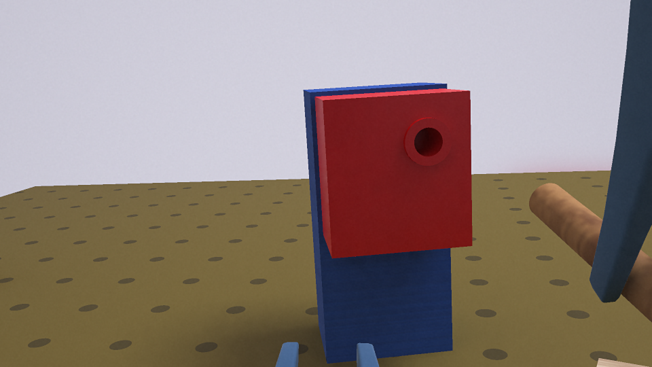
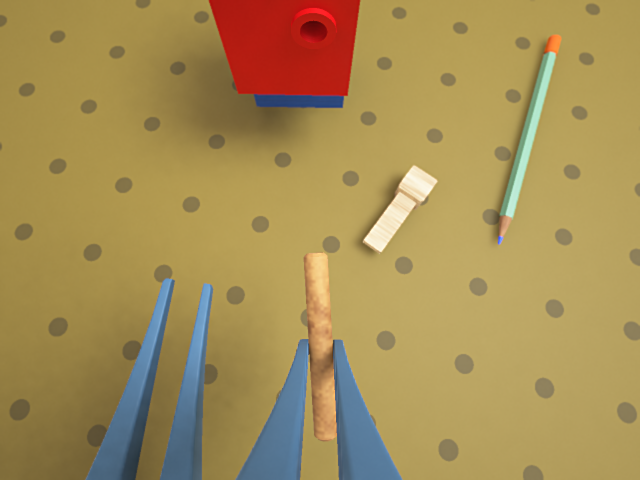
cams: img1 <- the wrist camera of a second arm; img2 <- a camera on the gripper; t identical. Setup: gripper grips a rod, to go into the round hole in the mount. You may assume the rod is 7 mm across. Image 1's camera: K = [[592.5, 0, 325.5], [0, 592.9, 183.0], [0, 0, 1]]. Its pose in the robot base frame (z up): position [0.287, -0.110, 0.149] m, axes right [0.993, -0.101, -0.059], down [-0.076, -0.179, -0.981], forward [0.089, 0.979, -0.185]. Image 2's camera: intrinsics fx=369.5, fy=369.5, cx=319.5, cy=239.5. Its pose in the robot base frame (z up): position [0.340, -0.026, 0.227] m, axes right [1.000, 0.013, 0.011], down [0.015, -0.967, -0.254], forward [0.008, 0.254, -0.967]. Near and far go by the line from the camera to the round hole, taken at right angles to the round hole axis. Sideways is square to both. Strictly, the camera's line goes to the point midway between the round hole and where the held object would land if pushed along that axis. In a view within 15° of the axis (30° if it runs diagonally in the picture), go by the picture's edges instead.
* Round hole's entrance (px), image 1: (428, 142)
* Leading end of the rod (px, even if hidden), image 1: (543, 197)
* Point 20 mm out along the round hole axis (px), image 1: (447, 149)
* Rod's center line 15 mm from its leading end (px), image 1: (588, 235)
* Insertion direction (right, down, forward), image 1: [-0.10, -0.18, 0.98]
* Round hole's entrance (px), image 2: (313, 32)
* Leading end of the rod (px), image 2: (315, 253)
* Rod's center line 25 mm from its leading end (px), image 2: (320, 338)
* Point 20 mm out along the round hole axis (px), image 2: (312, 83)
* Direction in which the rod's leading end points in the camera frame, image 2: [-0.06, -1.00, 0.00]
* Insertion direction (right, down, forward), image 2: [0.01, -0.97, 0.25]
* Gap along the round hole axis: 75.8 mm
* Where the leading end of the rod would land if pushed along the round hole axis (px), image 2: (318, 38)
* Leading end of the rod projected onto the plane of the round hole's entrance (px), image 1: (434, 149)

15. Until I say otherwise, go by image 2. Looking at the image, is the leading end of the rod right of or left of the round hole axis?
Right

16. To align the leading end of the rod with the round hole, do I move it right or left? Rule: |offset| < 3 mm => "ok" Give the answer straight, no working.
ok

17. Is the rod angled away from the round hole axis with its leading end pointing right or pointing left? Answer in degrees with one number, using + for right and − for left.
-4

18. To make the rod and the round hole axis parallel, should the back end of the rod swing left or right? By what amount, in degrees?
4 degrees left

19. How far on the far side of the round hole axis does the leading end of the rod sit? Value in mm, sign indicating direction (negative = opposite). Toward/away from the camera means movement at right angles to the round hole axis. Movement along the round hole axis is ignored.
2.5

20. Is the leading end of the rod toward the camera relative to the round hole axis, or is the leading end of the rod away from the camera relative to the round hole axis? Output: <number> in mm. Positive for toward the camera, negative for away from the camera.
-2.5

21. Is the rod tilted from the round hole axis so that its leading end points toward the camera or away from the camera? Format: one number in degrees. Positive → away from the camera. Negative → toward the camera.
-15
